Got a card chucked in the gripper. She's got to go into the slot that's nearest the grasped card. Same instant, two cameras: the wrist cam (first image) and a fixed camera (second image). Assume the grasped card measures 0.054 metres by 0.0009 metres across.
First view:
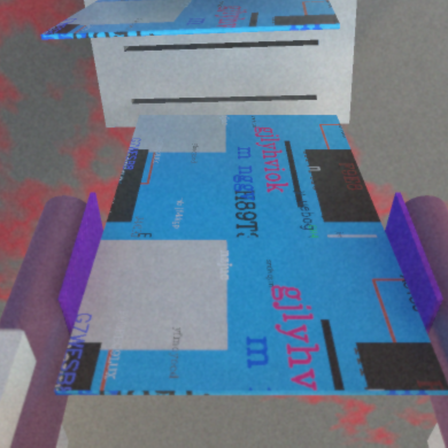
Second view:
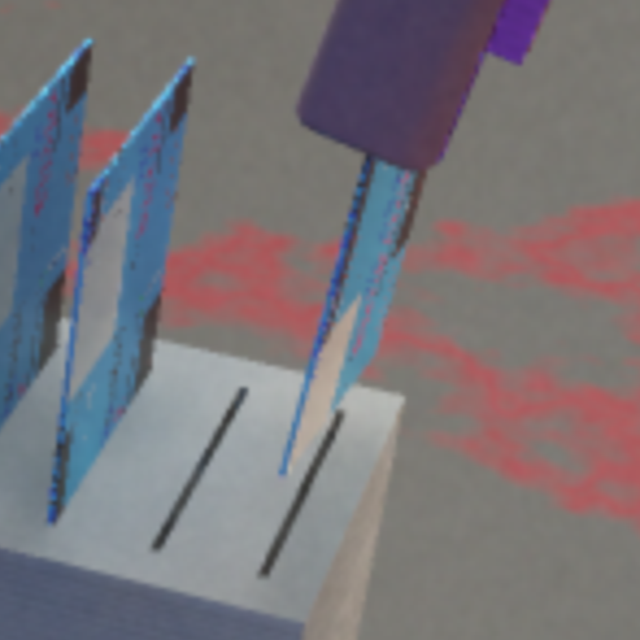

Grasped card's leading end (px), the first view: (238, 115)
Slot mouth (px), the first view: (222, 99)
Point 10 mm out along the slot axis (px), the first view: (219, 111)
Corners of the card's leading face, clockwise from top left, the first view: (144, 114), (331, 114), (331, 117), (144, 117)
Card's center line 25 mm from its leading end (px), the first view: (240, 162)
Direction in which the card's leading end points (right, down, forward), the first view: [0.00, -0.54, 0.84]
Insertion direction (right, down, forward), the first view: [0.09, -0.48, 0.87]
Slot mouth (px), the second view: (304, 489)
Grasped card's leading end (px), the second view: (329, 411)
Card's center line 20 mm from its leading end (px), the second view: (363, 288)
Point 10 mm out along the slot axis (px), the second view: (315, 430)
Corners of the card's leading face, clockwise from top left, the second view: (367, 355), (373, 357), (287, 474), (281, 472)
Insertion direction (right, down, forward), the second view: [-0.09, 0.83, 0.55]
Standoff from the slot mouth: 10.8 mm
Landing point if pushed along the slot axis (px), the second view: (318, 475)
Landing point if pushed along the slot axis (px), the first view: (240, 102)
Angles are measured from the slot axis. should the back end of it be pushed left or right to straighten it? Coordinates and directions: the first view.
left
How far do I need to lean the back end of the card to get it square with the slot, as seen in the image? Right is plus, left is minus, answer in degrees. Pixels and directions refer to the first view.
-6°
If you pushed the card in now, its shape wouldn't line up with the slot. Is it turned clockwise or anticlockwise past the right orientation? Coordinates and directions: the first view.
It's turned clockwise past it.
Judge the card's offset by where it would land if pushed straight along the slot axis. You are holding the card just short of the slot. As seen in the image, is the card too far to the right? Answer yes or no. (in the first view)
Yes
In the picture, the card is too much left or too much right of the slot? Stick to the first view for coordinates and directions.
Too much right
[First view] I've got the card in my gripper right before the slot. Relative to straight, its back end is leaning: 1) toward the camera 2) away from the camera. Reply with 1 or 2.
2
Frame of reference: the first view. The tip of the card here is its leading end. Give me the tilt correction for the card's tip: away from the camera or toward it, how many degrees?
Away from the camera, 3°
